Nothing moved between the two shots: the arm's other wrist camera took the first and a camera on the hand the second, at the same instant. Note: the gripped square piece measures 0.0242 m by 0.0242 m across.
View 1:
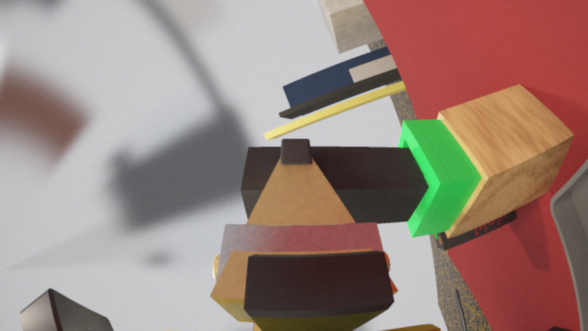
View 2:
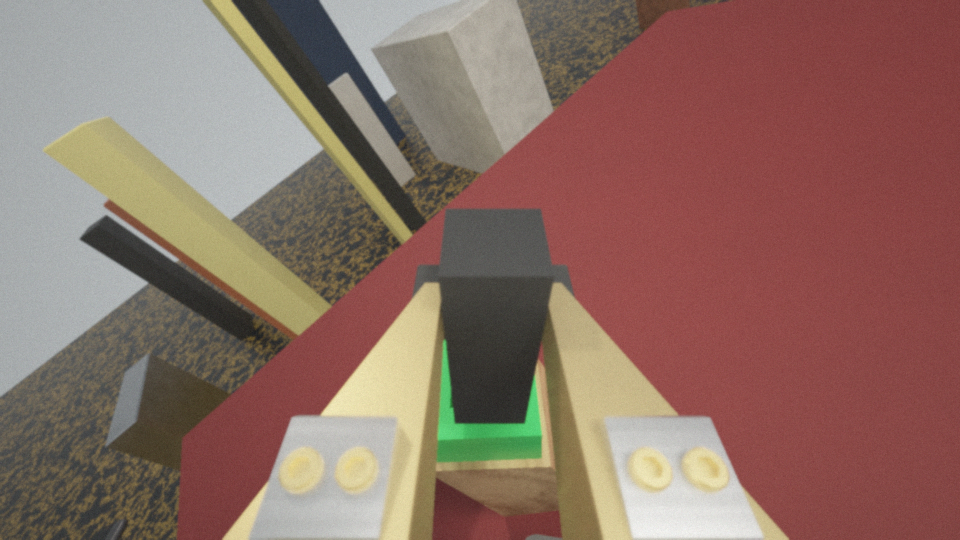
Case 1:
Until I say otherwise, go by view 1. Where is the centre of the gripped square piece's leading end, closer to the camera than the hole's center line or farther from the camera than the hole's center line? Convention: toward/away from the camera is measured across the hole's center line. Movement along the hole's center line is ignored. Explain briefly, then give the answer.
View 1: tip at x=409, y=184, hole at x=408, y=174
View 2: tip at x=489, y=391, hole at x=483, y=375
Let g be the gap along the axis, d the offset away from view 1's camera, and s the offset downward in view 1
s ≈ 4.8 mm
In view 1 it looks -0.2 mm out along the axis: 0.91 g + 0.41 d - 0.01 s = -0.2
In view 2 it looks 0.8 mm across the axis (right is positive): -0.63 d - 0.77 s = 0.8
Solving: g = 3.0 mm, d = -7.1 mm
Answer: Closer
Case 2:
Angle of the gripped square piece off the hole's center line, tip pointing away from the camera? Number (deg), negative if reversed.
5
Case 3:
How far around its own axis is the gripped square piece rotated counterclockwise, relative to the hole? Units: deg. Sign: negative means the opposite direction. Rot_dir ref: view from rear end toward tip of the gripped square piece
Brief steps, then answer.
Across its tip, its midline runs from x=401, y=166 to x=418, y=205
Matched to the hole, that would run from x=401, y=166 to x=418, y=205
So it's rolled about 0°
Answer: 0
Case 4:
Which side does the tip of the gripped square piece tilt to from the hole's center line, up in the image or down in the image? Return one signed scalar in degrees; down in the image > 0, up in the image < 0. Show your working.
Tip at x=409, y=184
50 mm back along its center line: x=301, y=187
If it were straight, that would be at x=301, y=195
The difference has a component of 8.5 px up in the image
At about 2.34 px/mm, that's 8.5 / 2.34 = 3.6 mm
Its rear end leans asin(3.6 / 50) = 4° that way, so its tip points down in the image
Answer: 4
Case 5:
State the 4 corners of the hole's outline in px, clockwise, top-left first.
x=404, y=138, x=424, y=175, x=409, y=210, x=395, y=174
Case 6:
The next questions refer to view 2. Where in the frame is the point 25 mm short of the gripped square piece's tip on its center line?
x=490, y=353
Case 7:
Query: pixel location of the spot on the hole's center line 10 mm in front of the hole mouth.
x=480, y=361
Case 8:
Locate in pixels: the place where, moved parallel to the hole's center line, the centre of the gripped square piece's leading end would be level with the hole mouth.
x=489, y=395
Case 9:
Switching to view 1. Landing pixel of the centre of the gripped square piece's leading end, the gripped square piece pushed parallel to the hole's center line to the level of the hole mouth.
x=415, y=184
